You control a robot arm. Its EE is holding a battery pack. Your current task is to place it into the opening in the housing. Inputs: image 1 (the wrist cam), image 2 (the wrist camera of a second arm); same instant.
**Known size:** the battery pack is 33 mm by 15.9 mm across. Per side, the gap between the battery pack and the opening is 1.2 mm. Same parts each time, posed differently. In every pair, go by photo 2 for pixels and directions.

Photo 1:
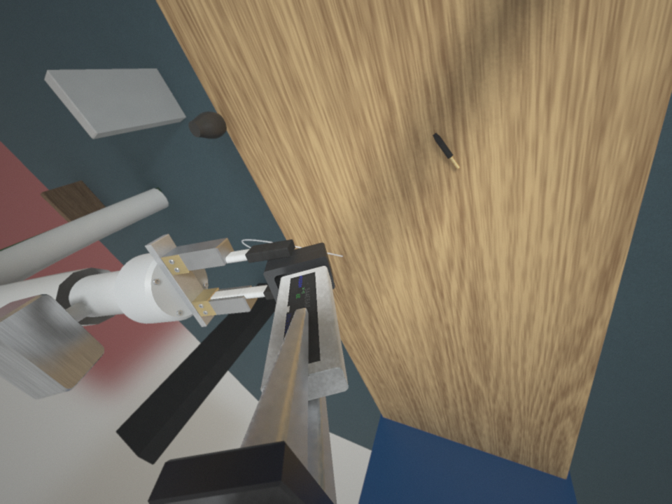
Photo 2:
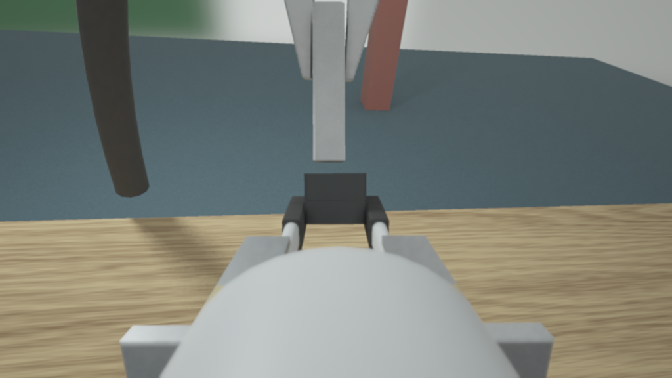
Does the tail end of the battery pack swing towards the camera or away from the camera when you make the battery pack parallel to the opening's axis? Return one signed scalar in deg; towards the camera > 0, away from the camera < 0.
0
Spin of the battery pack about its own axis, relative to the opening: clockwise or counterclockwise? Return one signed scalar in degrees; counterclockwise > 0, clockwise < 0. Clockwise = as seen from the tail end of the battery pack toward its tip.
0
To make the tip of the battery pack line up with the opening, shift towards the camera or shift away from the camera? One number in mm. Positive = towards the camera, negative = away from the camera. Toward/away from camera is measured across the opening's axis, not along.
5.4
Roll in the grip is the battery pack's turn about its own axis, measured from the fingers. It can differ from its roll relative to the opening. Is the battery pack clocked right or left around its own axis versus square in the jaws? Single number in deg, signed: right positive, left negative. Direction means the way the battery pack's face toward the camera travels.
1
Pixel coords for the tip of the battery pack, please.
(329, 161)

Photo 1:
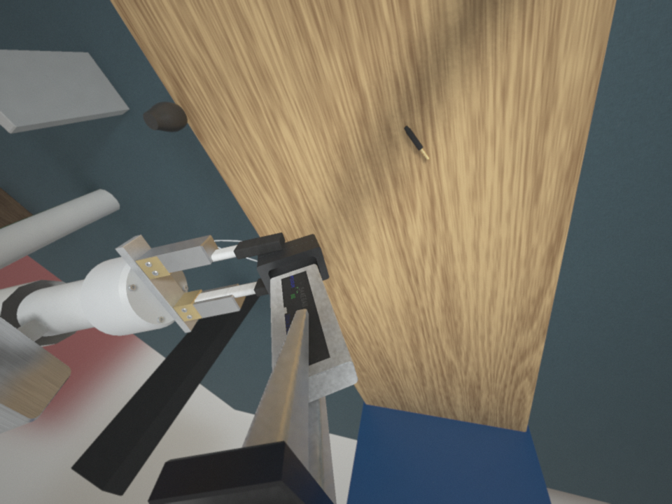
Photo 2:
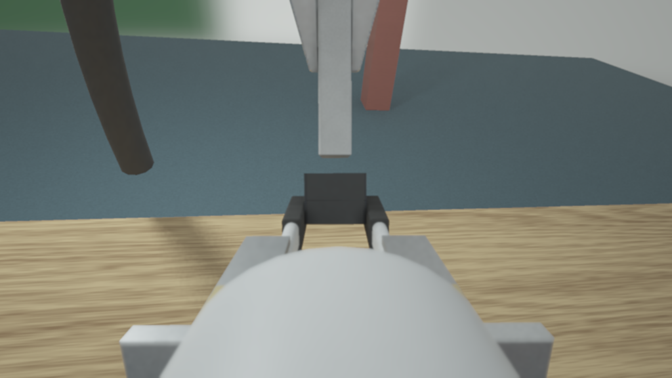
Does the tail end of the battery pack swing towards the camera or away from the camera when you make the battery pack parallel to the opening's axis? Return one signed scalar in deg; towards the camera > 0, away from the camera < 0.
0
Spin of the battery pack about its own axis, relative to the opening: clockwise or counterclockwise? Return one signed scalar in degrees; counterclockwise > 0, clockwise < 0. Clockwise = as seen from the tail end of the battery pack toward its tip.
0
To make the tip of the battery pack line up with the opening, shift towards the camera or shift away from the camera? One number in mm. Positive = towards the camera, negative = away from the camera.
0.0
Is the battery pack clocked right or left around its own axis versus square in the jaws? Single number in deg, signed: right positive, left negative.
0
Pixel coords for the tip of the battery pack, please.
(334, 156)

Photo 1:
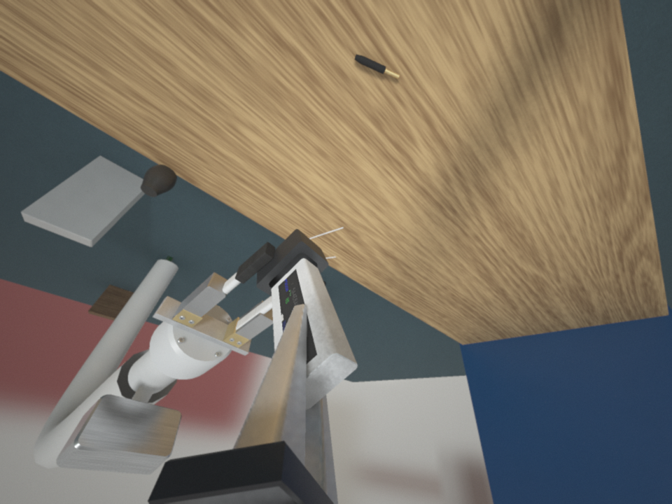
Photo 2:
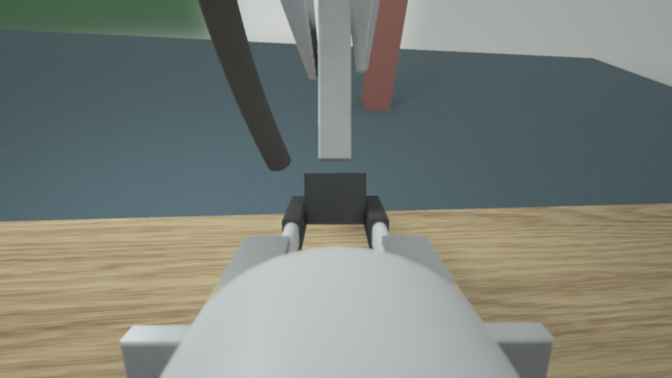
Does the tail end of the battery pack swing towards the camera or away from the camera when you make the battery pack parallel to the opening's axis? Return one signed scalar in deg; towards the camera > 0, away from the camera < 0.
0
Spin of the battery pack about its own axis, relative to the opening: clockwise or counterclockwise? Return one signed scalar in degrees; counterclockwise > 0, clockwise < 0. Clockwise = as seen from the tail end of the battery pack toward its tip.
0
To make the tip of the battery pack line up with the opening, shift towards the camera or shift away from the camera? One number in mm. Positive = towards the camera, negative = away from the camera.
0.5
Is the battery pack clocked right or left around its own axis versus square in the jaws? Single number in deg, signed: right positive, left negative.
29
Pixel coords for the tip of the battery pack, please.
(334, 160)
